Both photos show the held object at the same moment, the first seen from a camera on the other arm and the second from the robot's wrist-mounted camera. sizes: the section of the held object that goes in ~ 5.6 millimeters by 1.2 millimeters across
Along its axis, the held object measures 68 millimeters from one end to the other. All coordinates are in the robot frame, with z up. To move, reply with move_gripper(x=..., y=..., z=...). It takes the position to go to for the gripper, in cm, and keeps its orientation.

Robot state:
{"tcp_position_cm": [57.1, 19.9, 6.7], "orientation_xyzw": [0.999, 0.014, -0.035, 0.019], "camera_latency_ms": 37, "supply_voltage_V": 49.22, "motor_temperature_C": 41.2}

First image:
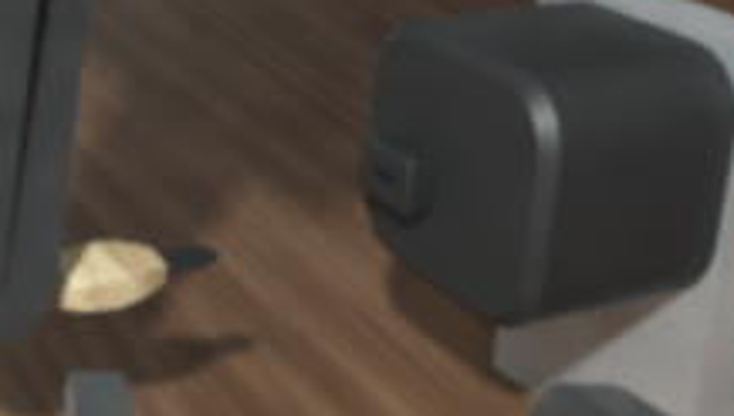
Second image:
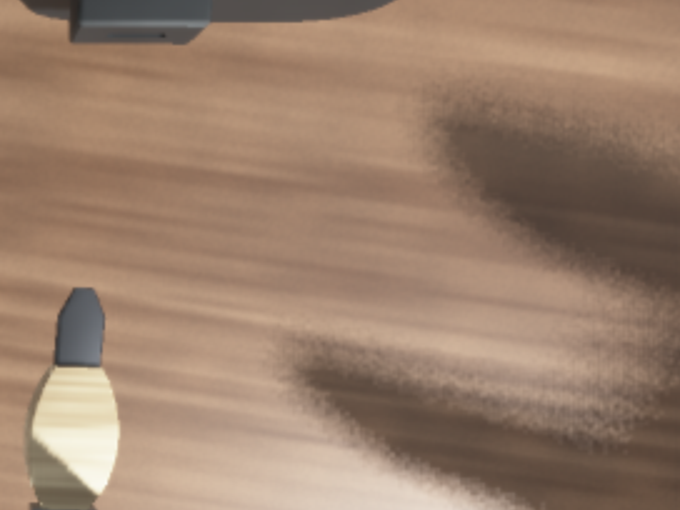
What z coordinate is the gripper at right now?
6.7
